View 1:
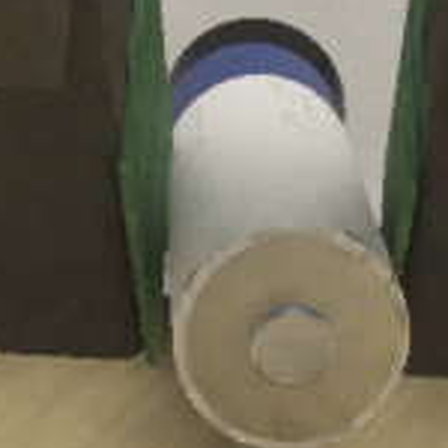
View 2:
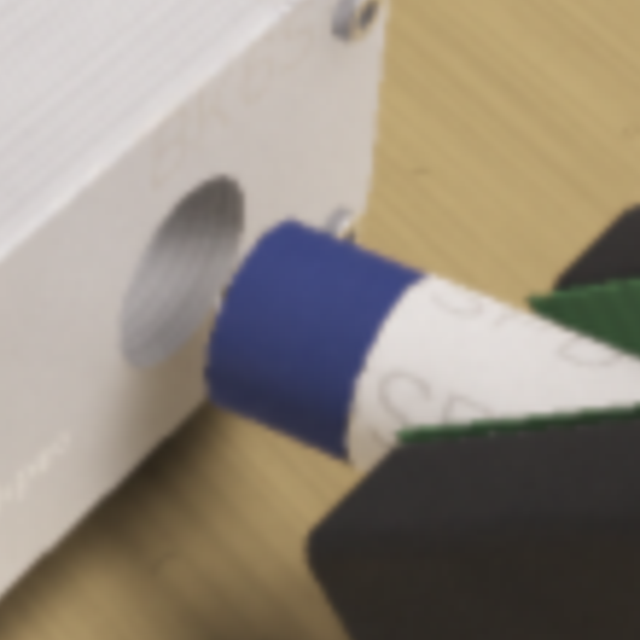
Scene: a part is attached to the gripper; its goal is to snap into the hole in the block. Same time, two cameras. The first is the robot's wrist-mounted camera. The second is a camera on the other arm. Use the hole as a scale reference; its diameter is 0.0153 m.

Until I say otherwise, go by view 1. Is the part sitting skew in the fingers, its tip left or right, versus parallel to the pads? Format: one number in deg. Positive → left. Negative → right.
5
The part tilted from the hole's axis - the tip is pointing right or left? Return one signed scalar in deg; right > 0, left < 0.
-5
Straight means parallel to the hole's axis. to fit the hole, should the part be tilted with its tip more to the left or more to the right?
right
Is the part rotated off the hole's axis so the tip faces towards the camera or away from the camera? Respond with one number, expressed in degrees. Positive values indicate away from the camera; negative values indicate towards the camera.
2
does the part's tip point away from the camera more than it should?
yes
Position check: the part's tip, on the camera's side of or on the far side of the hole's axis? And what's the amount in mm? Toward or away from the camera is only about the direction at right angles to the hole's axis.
Far side, 0.1 mm
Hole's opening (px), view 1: (253, 112)
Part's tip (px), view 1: (249, 133)
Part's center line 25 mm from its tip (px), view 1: (267, 222)
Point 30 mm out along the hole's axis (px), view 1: (235, 225)
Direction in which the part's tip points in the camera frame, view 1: [0.00, -0.49, 0.87]
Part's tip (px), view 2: (252, 311)
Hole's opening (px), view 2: (182, 272)
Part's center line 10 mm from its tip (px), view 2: (379, 365)
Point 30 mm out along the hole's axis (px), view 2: (549, 471)
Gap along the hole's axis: 6.0 mm
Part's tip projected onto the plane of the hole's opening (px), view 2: (182, 273)
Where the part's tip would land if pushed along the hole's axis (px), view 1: (252, 112)
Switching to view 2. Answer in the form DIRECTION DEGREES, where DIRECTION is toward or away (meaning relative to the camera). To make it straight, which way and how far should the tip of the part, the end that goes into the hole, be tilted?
away 2
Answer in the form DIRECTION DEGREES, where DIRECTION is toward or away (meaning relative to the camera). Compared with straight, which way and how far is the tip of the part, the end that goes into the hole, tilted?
toward 2
